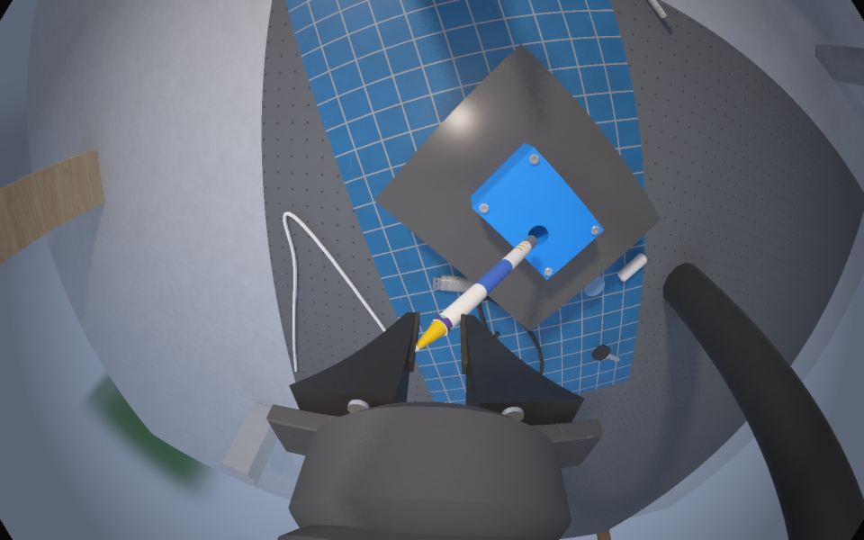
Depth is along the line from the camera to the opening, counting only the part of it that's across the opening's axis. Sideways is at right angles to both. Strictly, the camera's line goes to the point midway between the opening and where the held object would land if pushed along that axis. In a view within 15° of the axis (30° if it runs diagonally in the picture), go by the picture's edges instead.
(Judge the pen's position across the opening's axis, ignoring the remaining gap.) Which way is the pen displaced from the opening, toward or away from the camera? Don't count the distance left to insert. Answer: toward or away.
toward

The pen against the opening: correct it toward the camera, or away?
away

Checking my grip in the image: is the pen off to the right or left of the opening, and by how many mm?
Left, 5.3 mm

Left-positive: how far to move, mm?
-5.3 mm

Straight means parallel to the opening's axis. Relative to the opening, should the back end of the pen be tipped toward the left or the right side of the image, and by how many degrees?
Toward the right side, 27 degrees

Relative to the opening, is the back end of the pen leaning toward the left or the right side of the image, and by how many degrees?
Toward the left side, 27 degrees
